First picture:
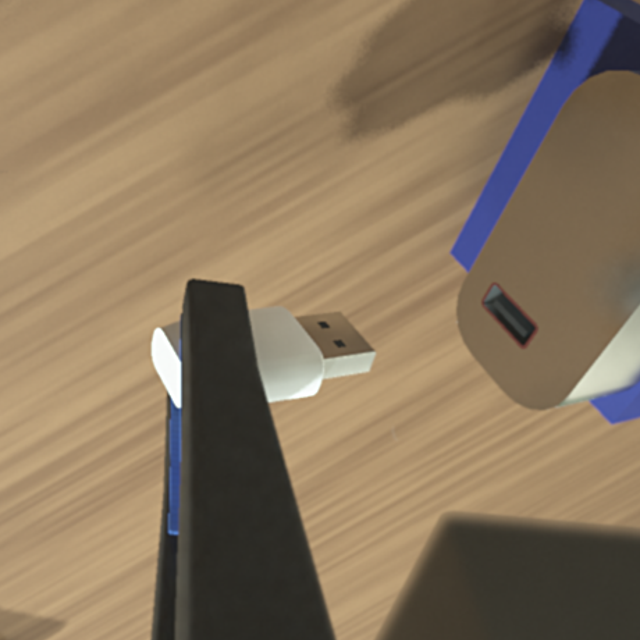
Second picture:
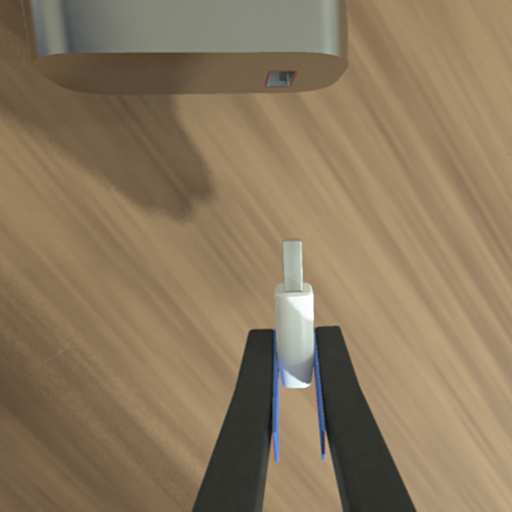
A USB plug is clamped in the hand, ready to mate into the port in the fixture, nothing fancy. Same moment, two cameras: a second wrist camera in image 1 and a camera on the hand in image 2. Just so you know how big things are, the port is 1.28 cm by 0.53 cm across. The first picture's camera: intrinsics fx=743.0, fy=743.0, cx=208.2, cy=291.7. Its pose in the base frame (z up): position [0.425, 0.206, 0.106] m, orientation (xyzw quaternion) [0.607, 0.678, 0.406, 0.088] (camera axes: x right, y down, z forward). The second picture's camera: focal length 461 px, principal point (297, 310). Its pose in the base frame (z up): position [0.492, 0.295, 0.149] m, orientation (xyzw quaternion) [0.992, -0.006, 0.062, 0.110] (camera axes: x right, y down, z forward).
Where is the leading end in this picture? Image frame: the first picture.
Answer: (354, 340)

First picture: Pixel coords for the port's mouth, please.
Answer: (508, 315)

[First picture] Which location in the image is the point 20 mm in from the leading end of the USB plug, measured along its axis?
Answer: (256, 354)

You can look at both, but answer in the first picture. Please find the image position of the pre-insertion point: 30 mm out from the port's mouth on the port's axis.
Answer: (385, 333)

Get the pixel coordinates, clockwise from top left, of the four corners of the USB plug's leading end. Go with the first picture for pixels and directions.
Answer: (340, 310), (377, 352), (369, 372), (333, 329)

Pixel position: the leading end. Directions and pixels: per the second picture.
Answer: (291, 239)

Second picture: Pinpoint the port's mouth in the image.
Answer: (280, 79)

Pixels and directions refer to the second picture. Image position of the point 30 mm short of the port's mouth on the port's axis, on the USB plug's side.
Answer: (286, 214)

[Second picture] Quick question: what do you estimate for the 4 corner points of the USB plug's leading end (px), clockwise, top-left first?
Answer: (283, 238), (300, 237), (301, 241), (282, 241)

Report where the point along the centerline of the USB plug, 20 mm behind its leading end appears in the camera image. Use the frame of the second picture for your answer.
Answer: (294, 318)

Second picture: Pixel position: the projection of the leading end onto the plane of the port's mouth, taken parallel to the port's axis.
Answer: (285, 79)

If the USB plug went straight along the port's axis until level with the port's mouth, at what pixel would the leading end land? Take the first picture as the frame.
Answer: (504, 317)

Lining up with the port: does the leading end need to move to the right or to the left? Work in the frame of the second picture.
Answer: Left

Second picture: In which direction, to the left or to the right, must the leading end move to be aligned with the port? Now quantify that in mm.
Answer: Left, 1.1 mm

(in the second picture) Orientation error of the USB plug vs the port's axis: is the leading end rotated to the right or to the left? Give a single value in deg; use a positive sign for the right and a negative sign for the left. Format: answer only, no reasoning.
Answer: +1

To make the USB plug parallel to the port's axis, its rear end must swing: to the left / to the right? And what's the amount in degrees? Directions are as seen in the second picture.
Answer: Right, 1°

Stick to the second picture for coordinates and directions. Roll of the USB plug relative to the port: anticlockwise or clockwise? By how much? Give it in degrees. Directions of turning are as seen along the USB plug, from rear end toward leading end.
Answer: Anticlockwise, 6°

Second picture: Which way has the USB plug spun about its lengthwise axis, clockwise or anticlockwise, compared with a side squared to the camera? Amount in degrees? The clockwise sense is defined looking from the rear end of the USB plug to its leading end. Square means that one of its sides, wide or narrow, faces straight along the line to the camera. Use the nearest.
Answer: 0°

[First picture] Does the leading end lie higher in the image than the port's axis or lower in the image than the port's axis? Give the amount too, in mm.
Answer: Lower, 0.4 mm
